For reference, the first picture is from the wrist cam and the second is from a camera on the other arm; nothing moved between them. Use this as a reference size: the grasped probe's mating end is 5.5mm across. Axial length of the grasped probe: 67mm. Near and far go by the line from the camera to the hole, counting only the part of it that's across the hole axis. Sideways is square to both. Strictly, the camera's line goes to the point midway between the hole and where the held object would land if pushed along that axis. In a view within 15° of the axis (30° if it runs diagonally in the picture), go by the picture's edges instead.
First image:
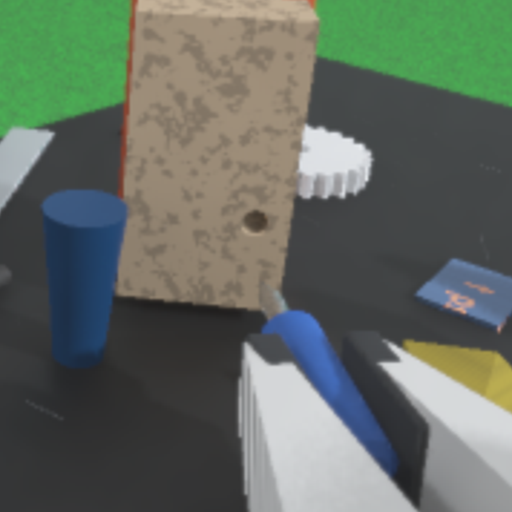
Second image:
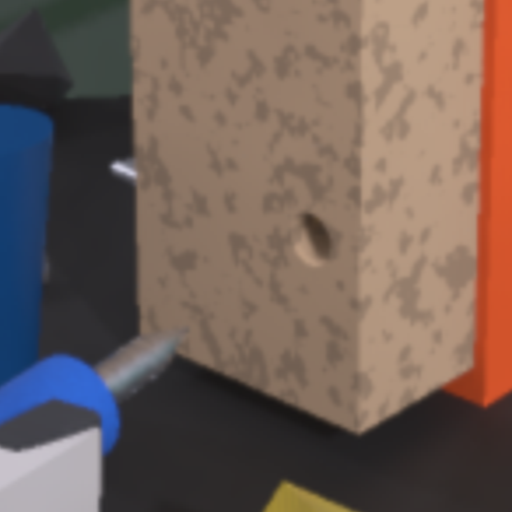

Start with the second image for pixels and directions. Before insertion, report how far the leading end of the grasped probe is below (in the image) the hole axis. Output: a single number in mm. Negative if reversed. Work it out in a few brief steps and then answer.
Tip at (187, 328), hole at (310, 239)
Gap along the axis ≈ 23.6 mm
Pushed straight in, it lands at (312, 270)
Its miss has a component of 28.9 px toward the bottom of the picture
Scale that way ≈ 7.15 px/mm
Offset = 28.9 / 7.15 = 4.0 mm
So: 4.0
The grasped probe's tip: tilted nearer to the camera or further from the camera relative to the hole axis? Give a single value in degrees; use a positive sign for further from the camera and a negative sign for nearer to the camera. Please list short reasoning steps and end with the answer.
Tip at (187, 328)
10 mm back along its center line: (140, 361)
If it were straight, that would be at (128, 356)
The difference has a component of 7.7 px nearer to the camera
At about 4.74 px/mm, that's 7.7 / 4.74 = 1.6 mm
Its tail end leans asin(1.6 / 10) = 9° that way, so its tip points further from the camera
So: 9
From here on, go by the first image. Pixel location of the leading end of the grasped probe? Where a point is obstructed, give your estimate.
(260, 282)
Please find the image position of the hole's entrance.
(255, 223)
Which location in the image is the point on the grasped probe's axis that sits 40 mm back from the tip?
(314, 382)
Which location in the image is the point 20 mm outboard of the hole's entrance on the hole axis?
(261, 258)
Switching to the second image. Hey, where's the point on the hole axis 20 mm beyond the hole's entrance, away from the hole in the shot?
(205, 286)
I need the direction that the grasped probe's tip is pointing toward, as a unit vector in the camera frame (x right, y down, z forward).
[0.43, -0.24, 0.87]
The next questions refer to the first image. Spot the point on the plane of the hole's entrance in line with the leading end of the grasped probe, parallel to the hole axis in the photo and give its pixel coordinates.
(254, 238)
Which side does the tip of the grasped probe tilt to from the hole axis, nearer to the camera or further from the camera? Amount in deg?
nearer, 3°
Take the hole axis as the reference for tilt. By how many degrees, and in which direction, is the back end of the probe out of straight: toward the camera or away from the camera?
3°, away from the camera
